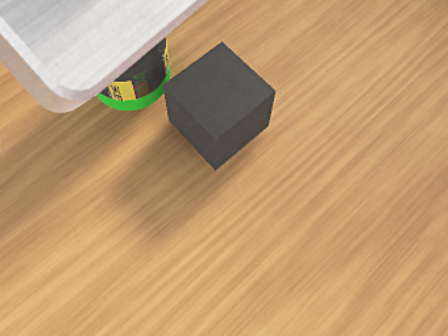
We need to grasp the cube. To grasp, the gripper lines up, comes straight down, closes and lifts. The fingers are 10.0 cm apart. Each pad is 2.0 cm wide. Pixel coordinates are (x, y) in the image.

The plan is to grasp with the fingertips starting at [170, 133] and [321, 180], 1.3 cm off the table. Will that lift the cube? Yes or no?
No
